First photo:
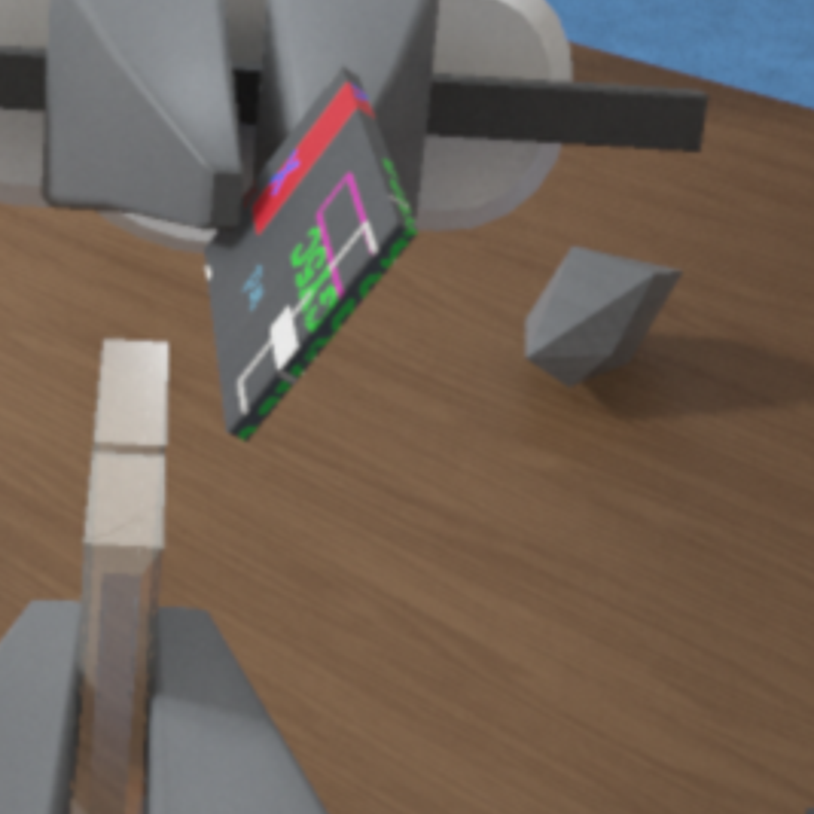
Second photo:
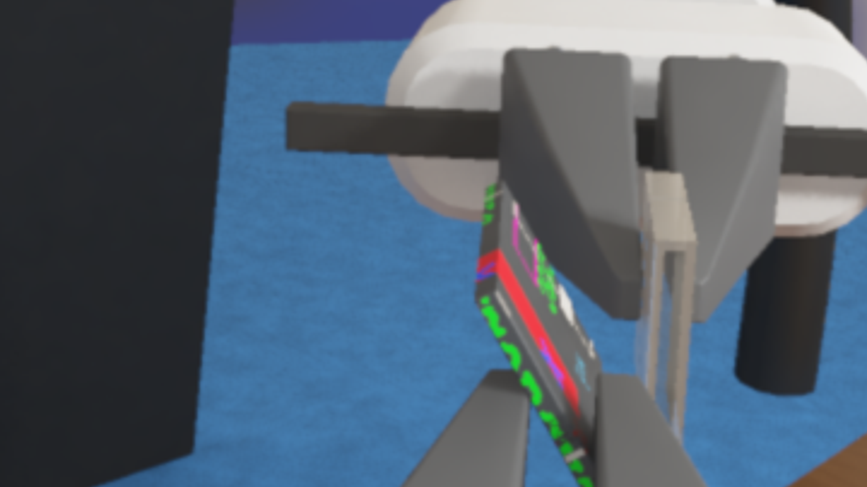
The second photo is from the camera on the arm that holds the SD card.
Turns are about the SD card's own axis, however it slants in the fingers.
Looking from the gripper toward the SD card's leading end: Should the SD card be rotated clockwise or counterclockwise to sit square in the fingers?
clockwise
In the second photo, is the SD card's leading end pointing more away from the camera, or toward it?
away
